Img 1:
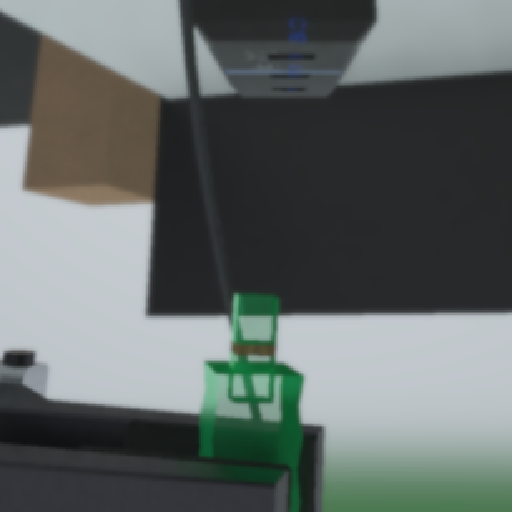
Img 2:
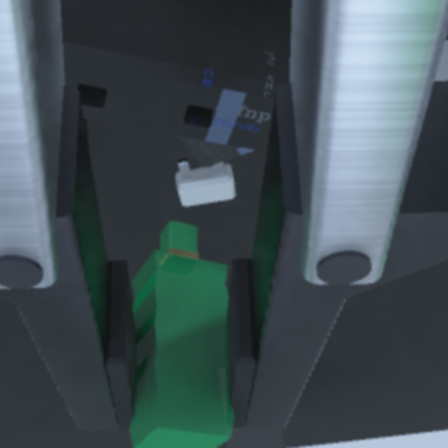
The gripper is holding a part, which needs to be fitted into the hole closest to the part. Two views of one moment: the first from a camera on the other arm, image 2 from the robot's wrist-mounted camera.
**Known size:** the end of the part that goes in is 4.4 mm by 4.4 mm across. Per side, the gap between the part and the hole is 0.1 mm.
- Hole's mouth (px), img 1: (290, 75)
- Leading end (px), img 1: (256, 295)
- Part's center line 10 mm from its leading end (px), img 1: (250, 398)
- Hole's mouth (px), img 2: (199, 116)
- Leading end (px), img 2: (178, 231)
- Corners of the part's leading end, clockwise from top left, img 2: (170, 219), (198, 226), (186, 242), (158, 235)
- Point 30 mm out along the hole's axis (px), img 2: (187, 283)
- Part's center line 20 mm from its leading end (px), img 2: (180, 357)
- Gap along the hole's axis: 23.7 mm
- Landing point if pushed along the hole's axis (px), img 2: (188, 98)
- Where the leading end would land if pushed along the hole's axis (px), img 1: (259, 77)
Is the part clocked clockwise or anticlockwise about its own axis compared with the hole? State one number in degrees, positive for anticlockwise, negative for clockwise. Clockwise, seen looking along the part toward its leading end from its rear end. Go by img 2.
-12
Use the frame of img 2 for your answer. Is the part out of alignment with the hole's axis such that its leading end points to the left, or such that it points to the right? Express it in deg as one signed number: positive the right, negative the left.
-4
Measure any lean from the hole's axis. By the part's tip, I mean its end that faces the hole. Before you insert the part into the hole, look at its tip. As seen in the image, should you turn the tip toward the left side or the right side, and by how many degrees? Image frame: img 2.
The right side, 4 degrees
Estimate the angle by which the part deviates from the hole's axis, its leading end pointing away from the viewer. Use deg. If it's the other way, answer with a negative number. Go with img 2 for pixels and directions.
2
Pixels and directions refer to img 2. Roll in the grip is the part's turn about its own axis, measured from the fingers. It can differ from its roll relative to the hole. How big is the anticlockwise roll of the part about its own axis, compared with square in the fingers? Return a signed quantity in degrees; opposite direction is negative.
-23
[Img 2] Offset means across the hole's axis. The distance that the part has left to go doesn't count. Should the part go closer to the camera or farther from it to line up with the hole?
Farther
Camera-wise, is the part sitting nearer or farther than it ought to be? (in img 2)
nearer
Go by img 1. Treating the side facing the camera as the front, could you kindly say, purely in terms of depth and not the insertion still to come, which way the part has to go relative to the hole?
Toward the front
